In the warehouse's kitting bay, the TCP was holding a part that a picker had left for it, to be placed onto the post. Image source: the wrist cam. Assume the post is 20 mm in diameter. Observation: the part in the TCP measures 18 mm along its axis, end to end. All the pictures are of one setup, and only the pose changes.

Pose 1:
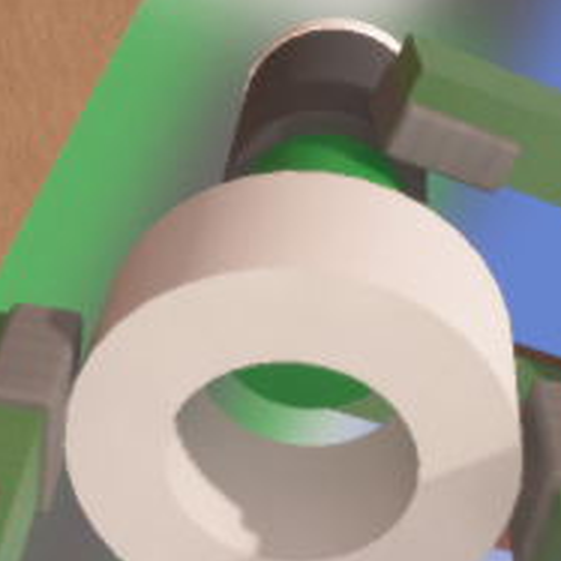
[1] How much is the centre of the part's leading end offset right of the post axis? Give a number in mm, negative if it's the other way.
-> 0
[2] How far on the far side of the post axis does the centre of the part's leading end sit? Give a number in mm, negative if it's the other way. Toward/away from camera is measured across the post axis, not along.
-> 1
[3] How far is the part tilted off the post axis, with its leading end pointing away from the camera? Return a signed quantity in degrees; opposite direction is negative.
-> -1
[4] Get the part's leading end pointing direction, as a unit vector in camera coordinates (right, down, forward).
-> [0.12, -0.47, 0.87]

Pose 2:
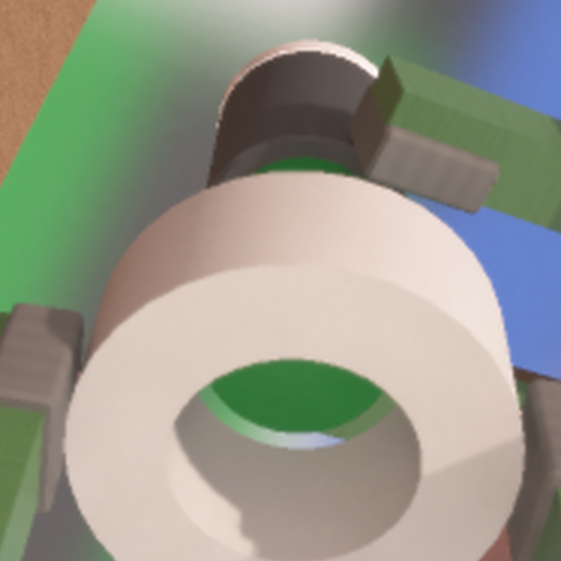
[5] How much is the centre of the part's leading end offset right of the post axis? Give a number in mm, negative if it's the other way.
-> 0
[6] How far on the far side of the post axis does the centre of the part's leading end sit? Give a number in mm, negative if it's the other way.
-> -1
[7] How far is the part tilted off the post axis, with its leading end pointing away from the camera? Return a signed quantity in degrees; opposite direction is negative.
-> 0
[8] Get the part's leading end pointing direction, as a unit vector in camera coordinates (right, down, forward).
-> [0.07, -0.46, 0.89]

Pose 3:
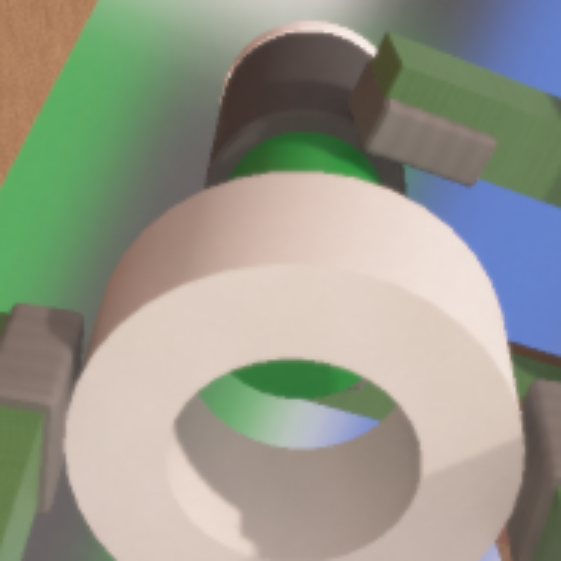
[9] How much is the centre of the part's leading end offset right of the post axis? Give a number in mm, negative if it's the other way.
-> 0
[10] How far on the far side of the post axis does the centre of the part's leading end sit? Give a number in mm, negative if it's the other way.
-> 0
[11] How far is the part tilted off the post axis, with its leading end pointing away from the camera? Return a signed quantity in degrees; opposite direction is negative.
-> 0
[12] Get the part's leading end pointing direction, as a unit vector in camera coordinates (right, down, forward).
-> [0.08, -0.46, 0.89]
